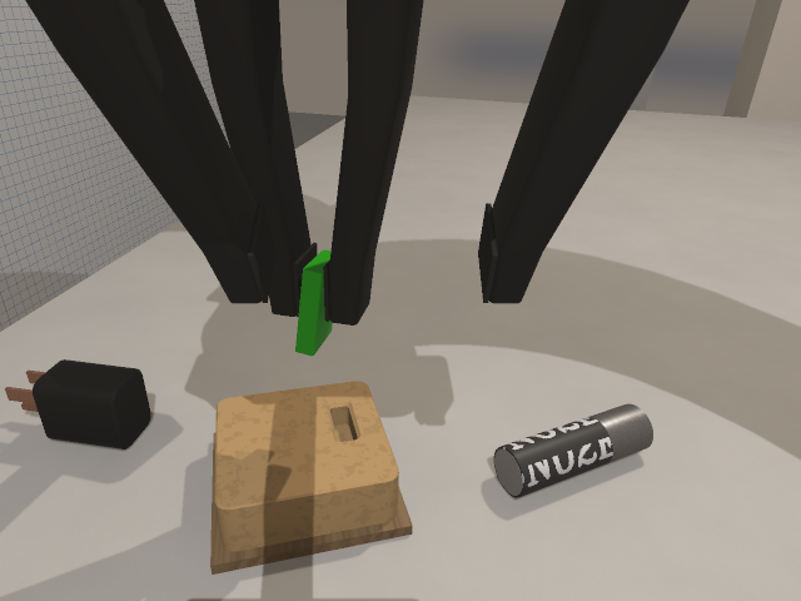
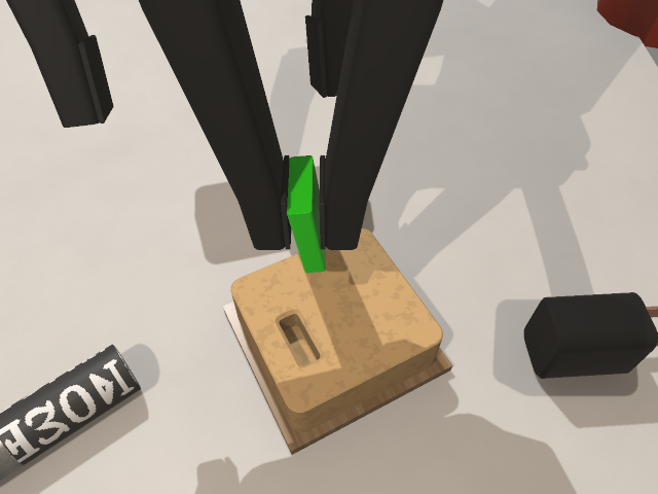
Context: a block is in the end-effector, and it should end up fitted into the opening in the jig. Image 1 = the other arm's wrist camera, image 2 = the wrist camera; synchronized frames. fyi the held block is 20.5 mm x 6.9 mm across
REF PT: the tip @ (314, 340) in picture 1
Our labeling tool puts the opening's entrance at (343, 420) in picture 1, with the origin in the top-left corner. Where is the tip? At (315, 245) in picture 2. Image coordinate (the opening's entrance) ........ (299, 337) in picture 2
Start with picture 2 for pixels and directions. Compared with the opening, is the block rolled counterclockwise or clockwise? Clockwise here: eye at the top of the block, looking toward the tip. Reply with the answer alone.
Clockwise
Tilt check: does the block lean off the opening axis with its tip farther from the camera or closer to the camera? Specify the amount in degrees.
3.3° farther
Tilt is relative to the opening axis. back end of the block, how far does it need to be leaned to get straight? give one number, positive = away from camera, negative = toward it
+3.3°
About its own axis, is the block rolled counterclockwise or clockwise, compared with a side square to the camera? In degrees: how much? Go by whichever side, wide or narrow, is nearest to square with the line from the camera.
12.3° clockwise
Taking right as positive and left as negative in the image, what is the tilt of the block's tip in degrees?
7.0°
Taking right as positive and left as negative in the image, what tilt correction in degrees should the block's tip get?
-7.0°
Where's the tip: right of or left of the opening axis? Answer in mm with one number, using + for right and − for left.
7.7
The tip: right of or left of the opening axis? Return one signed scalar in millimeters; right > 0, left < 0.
7.7
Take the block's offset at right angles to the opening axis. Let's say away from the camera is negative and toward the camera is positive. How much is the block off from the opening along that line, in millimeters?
-9.8 mm
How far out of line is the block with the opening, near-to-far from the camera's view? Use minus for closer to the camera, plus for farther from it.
+9.8 mm
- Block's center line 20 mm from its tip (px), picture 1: (319, 290)
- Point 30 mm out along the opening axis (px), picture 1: (342, 359)
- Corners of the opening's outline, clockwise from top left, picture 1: (329, 405), (348, 403), (358, 436), (337, 440)
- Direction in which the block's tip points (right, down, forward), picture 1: [-0.16, 0.89, 0.43]
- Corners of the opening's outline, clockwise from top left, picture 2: (277, 319), (296, 310), (321, 356), (302, 365)
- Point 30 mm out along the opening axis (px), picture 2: (295, 295)
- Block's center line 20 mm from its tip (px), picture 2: (306, 207)
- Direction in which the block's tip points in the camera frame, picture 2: [0.12, 0.54, 0.83]
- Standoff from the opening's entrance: 43.6 mm
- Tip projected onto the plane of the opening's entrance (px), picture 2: (317, 313)
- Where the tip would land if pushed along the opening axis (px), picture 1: (318, 434)
